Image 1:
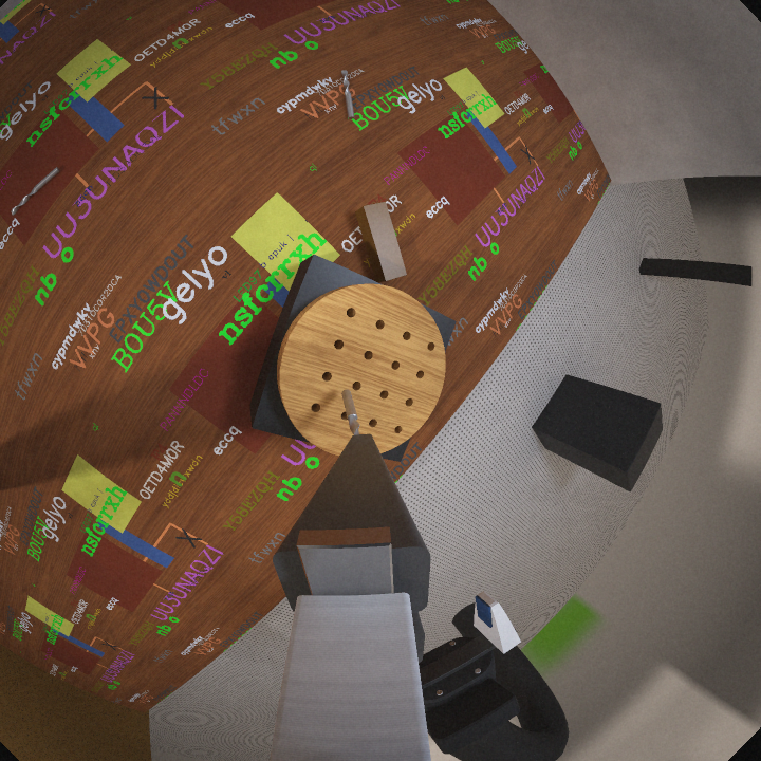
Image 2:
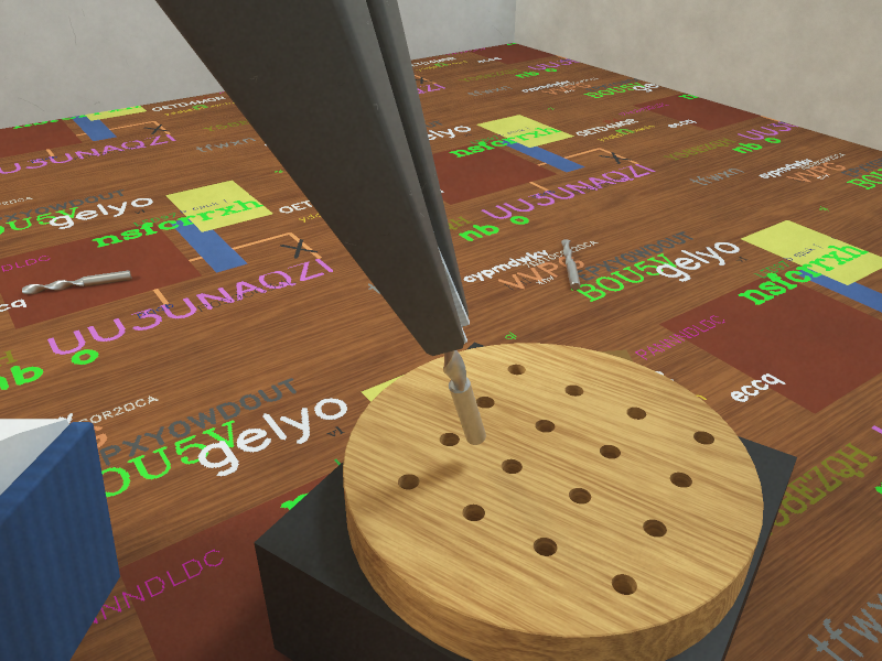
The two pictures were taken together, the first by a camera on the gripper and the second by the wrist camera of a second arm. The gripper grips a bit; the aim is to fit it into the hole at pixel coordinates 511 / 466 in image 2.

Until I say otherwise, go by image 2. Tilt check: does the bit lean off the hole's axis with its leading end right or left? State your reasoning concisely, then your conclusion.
Leading end at [476, 437]
30 mm back along its center line: [459, 384]
If it were straight, that would be at [478, 365]
The difference has a component of 17.7 px left
At about 3.2 px/mm, that's 17.7 / 3.2 = 5.5 mm
Its back end leans asin(5.5 / 30) = 11° that way, so its leading end points right
Answer: right
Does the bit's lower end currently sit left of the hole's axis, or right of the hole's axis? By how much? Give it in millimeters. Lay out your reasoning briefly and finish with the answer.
Leading end at [476, 437], hole at [511, 466]
Gap along the axis ≈ 11.7 mm
Pushed straight in, it lands at [475, 463]
Its miss has a component of 36.4 px left
Scale that way ≈ 2.91 px/mm
Offset = 36.4 / 2.91 = 12.5 mm
Answer: 12.5 mm left
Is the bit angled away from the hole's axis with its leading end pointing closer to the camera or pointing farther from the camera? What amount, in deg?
17 deg farther
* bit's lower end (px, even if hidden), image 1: [346, 392]
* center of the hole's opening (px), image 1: [356, 386]
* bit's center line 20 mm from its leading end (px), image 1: [350, 408]
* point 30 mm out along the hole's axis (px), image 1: [371, 396]
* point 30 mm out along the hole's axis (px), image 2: [516, 397]
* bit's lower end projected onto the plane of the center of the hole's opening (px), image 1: [341, 388]
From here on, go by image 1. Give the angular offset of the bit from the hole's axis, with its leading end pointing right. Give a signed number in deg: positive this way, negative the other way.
9
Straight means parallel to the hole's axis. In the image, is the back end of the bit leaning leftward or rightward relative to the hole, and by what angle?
Leftward, 9°
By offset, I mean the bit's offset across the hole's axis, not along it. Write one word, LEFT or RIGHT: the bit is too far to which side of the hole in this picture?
LEFT
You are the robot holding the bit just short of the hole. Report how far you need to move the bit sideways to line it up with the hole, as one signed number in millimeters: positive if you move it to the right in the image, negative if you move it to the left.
+12.5 mm
